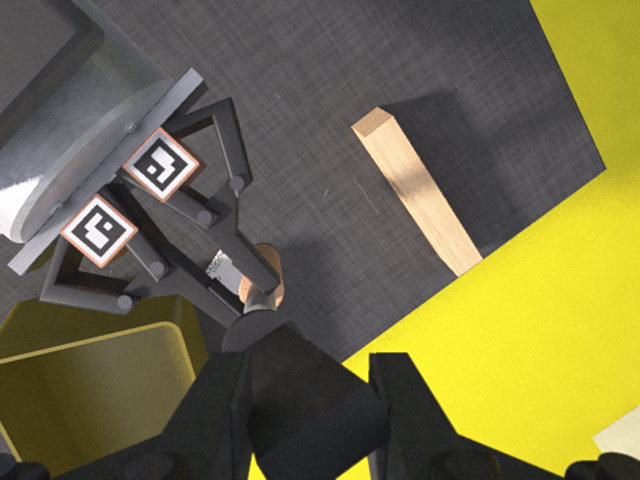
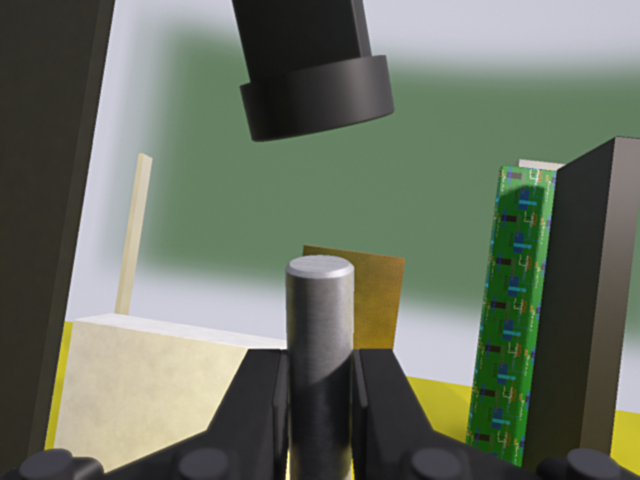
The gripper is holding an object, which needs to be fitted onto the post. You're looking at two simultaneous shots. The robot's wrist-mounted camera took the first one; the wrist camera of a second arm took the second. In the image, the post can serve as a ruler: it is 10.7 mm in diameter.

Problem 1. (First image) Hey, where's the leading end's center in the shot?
(262, 348)
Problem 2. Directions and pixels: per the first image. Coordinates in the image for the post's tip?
(259, 321)
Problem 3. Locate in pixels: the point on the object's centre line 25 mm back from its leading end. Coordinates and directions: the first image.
(273, 365)
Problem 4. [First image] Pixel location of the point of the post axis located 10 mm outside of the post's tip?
(259, 331)
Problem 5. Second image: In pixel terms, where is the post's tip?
(319, 263)
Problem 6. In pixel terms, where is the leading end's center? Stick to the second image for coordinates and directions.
(323, 126)
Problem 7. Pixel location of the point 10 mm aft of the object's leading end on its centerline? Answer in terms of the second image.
(309, 57)
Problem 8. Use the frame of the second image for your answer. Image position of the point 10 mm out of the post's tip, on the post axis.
(319, 199)
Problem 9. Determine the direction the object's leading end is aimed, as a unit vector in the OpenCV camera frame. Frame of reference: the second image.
[0.20, 0.94, 0.26]
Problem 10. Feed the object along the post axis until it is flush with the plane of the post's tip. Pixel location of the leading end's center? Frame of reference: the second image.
(323, 259)
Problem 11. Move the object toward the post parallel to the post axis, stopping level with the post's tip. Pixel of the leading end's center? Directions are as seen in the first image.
(262, 327)
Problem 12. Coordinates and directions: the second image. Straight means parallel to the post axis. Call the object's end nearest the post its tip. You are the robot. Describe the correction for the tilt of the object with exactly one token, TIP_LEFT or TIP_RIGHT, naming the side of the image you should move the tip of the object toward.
TIP_LEFT
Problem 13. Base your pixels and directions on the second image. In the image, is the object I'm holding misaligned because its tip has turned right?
Yes
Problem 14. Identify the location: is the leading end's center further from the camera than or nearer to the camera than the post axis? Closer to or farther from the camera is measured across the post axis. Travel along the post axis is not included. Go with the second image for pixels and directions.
further
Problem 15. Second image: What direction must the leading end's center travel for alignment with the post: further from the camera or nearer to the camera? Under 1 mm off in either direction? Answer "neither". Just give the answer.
nearer
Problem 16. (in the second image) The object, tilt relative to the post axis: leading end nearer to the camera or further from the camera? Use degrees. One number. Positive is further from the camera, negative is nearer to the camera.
1.5
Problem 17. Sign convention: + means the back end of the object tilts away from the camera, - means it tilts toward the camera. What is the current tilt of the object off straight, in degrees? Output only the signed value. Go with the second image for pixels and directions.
-1.5
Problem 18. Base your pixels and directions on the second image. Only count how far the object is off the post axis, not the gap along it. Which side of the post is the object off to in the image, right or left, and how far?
Right, 0.6 mm
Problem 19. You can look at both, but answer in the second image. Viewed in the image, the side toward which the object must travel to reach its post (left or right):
Left
